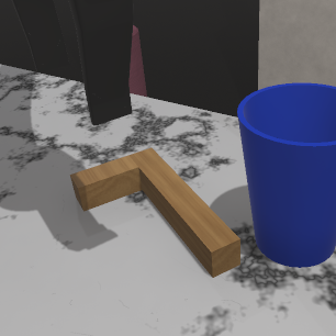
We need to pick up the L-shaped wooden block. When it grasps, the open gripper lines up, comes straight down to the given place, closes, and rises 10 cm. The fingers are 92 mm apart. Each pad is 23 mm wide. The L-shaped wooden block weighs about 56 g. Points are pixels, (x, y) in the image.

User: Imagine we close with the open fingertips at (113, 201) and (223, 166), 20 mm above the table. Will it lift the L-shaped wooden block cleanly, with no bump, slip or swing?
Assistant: Yes.
